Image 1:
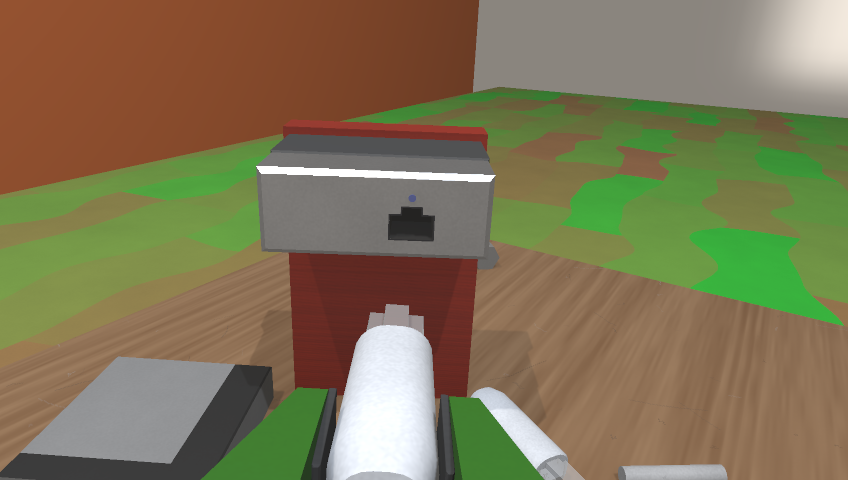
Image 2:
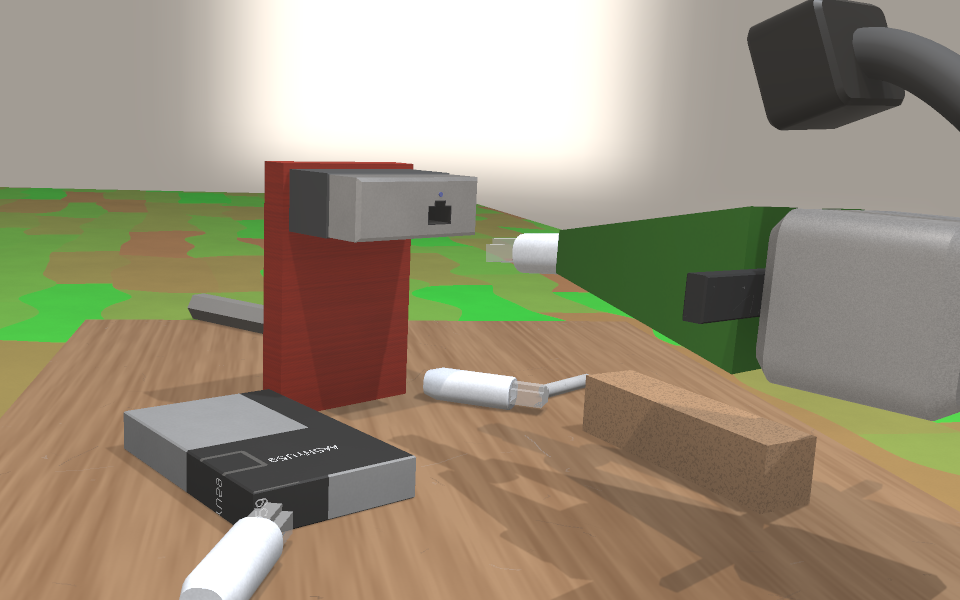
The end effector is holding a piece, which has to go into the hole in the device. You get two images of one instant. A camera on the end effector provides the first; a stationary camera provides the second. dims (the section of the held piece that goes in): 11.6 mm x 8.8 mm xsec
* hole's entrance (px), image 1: [411, 227]
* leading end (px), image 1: [395, 327]
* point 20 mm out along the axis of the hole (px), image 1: [410, 255]
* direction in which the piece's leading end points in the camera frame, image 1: [-0.01, -0.25, 0.97]
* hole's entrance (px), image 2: [439, 215]
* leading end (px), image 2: [496, 252]
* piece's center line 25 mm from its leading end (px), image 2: [545, 253]
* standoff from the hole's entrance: 0.0356 m
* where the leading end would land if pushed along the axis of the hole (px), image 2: [434, 241]
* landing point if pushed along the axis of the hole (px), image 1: [400, 263]
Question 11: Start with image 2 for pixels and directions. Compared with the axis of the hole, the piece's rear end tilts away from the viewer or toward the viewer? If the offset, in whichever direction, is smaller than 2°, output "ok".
ok
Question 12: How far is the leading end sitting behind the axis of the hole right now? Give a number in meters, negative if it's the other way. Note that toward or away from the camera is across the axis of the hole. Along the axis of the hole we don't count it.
-0.0008
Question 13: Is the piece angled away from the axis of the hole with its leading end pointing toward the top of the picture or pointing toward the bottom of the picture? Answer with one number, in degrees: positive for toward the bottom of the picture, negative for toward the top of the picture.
6
